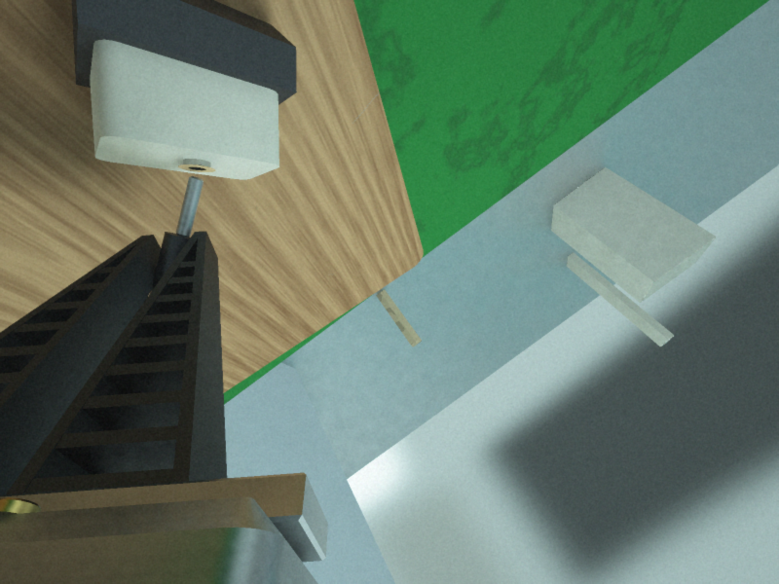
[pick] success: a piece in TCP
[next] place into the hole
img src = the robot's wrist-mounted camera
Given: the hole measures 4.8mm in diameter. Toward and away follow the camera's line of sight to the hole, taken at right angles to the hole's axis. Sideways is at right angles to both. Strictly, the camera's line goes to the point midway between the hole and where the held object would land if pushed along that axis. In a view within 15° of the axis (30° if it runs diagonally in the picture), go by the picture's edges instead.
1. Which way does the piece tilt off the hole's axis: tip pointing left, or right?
right
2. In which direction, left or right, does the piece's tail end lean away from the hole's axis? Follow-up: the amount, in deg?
left, 15°
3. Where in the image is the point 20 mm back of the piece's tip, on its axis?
(180, 242)
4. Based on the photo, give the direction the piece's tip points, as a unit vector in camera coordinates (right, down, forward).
[0.28, -0.96, -0.08]
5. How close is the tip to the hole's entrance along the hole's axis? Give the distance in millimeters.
2.7 mm
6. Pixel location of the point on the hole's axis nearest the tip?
(197, 177)
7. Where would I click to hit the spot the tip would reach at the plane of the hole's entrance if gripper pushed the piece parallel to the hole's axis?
(196, 168)
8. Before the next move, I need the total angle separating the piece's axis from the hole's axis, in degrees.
16°
